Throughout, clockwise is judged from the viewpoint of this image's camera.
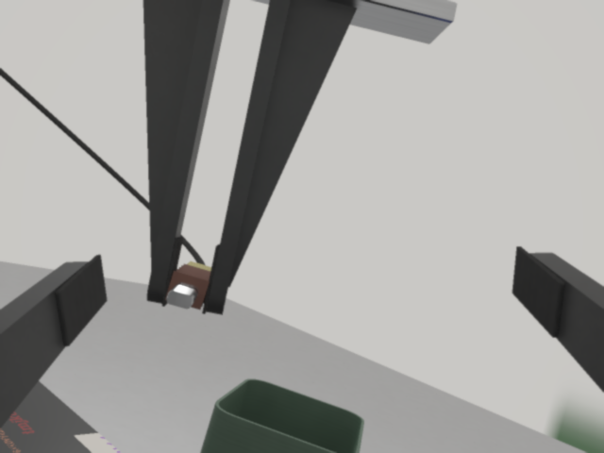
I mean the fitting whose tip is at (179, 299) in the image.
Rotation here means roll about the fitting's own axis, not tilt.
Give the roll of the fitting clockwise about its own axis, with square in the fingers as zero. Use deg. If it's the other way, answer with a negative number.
5

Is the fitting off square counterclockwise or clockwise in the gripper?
clockwise
